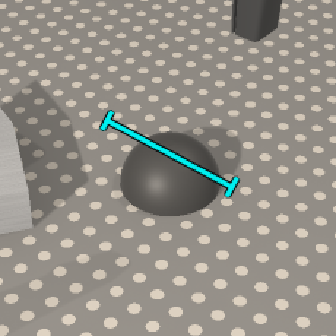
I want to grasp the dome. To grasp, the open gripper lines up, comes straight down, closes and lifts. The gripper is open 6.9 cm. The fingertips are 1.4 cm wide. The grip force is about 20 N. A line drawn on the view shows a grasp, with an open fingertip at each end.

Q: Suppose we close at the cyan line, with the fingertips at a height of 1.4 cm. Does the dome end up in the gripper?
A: No.
